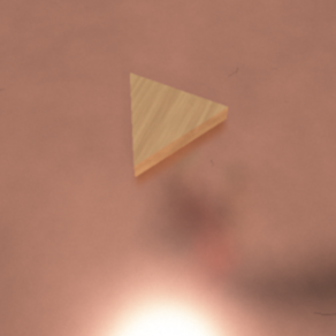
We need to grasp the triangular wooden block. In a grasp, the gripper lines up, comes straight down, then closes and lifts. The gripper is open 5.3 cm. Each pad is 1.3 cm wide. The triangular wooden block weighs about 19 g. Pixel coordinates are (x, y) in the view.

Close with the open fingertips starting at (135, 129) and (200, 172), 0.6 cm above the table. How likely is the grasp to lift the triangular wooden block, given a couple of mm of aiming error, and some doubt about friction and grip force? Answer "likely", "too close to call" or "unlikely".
unlikely
